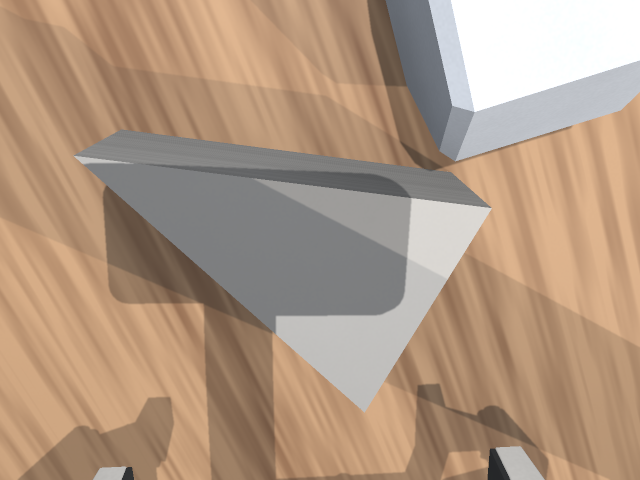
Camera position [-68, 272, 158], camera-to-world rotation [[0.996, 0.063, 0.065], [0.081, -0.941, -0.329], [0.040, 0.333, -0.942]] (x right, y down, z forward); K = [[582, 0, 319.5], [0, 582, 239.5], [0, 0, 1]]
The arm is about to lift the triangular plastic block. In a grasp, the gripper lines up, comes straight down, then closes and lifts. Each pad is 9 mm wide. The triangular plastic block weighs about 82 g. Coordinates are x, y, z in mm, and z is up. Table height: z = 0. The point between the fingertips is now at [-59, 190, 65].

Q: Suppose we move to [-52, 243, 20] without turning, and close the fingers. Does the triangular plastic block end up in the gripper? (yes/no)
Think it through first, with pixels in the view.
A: Open fingertips: [211, 174] and [499, 163]
Their height above the table: 20 mm
Way in: a finger hits the triangular plastic block at [202, 209].
Answer: no
